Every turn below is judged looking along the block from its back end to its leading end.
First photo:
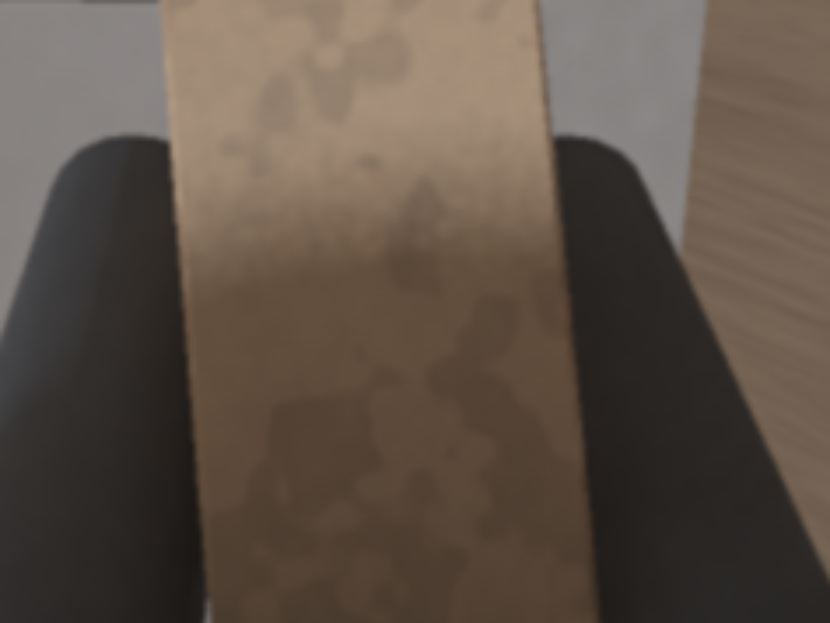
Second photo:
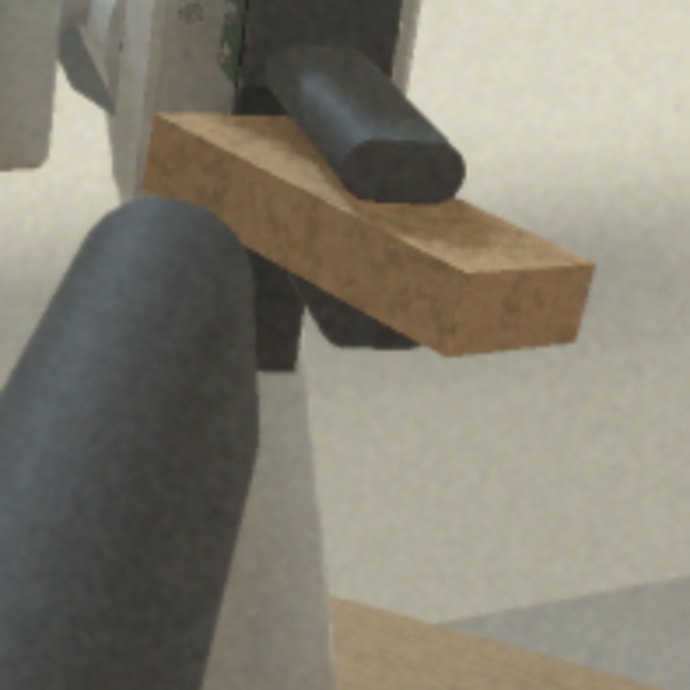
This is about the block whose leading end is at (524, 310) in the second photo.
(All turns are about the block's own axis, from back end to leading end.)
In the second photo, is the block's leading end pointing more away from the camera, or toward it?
Toward
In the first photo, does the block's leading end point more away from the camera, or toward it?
Away
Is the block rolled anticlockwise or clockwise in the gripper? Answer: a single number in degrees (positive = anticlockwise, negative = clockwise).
5
